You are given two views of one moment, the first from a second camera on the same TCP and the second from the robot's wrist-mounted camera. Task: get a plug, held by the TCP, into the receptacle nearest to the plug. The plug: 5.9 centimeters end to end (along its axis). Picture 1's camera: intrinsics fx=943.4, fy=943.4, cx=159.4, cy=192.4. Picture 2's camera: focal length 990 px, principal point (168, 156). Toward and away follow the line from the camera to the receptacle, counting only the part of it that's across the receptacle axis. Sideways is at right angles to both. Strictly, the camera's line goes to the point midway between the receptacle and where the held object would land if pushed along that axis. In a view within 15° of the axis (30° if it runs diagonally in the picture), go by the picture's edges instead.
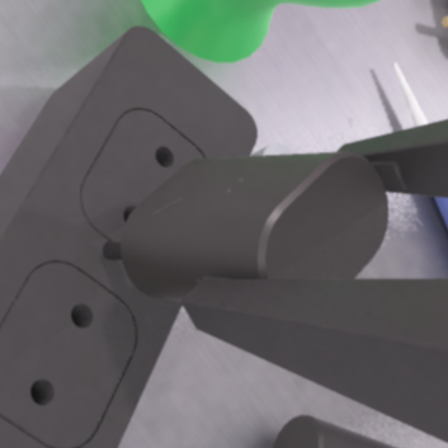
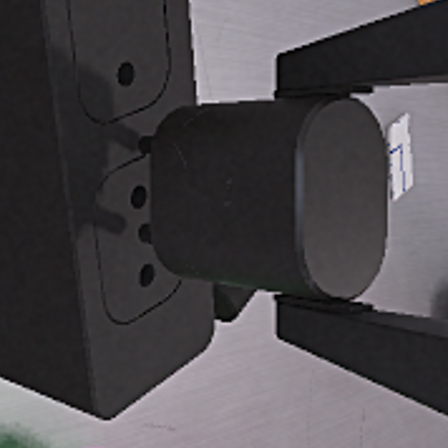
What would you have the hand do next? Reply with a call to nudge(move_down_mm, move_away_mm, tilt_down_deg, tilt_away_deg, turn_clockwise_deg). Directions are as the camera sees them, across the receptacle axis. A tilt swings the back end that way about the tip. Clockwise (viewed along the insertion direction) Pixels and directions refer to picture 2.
nudge(10.3, 6.6, 5, 16, -17)
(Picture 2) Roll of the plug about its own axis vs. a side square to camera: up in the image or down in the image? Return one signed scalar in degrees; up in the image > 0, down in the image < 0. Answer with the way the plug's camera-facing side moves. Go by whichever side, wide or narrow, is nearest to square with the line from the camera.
-3
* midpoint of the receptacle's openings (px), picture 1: (149, 186)
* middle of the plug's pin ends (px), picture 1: (138, 225)
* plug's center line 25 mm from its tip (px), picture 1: (207, 228)
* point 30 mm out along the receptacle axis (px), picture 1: (224, 144)
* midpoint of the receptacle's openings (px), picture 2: (143, 236)
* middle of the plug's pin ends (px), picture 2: (144, 189)
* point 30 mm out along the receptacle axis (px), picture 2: (254, 264)
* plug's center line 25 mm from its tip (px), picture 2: (217, 192)
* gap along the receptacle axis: 2.8 mm
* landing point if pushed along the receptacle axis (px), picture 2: (135, 187)
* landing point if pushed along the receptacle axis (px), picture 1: (131, 228)
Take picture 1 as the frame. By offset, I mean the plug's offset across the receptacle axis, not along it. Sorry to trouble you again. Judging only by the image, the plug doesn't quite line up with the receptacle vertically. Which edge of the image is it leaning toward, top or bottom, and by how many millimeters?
Bottom, 6.7 mm
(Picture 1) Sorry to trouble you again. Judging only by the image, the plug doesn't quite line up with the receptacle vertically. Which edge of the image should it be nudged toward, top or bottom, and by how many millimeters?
Top, 6.7 mm
